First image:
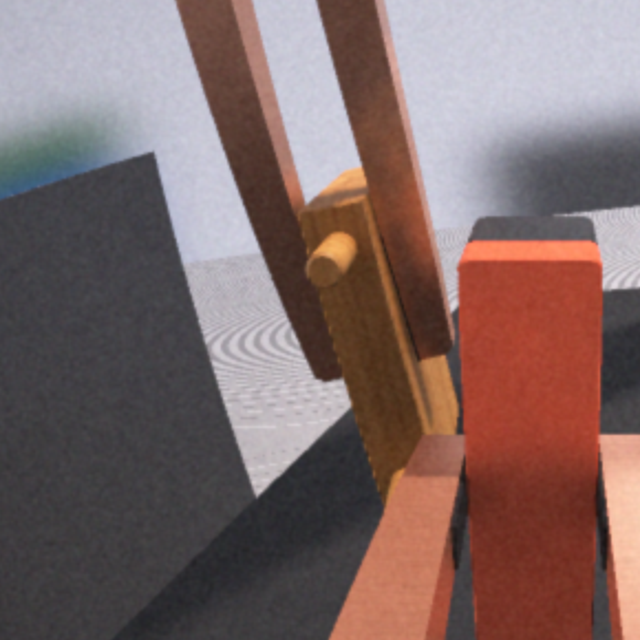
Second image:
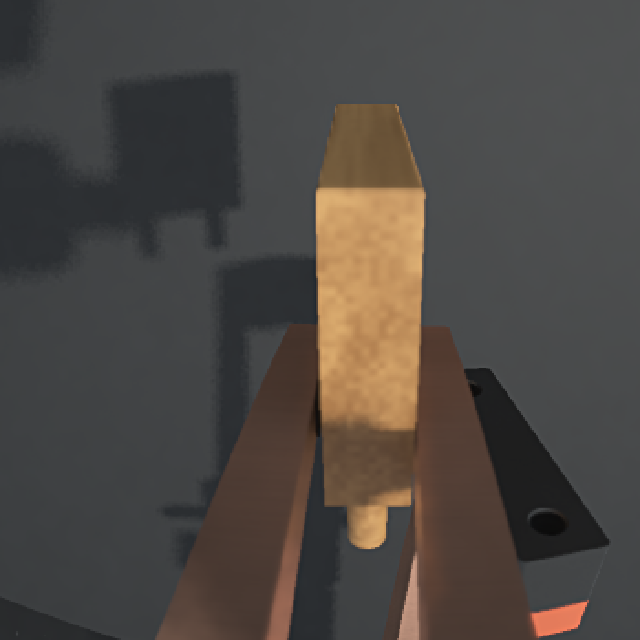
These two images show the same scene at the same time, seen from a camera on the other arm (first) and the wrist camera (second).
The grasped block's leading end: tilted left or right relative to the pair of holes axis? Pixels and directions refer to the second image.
Right
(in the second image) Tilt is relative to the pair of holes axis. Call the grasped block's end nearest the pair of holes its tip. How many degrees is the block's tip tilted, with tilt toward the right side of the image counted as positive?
3°
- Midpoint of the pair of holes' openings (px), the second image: (502,447)
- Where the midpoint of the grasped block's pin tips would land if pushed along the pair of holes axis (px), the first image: (359,410)
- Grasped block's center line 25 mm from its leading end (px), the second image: (366,341)
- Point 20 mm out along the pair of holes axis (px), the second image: (518,365)
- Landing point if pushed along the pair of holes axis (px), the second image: (365,461)
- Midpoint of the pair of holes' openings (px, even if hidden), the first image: (535,414)
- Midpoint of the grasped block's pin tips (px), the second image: (366,452)
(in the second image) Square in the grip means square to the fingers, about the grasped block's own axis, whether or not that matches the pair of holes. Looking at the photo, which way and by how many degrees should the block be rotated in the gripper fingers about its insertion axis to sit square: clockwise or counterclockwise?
clockwise, 2°
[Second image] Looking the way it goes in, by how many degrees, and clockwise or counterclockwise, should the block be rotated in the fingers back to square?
It should be rotated 2° clockwise back to square.
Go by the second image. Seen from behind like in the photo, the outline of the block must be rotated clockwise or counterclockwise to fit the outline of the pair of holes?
counterclockwise
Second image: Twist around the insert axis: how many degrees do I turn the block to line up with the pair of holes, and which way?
11°, counterclockwise
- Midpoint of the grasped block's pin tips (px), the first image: (362,404)
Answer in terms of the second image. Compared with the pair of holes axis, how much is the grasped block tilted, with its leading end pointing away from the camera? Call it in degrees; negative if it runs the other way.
1
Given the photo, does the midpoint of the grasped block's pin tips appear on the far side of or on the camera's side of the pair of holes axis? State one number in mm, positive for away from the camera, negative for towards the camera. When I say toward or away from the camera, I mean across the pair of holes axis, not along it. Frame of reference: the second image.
-10.8
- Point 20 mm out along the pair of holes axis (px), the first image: (537,367)
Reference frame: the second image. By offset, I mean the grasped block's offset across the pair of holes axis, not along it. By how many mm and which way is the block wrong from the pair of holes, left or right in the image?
27.2 mm left
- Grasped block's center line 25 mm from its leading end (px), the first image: (381,350)
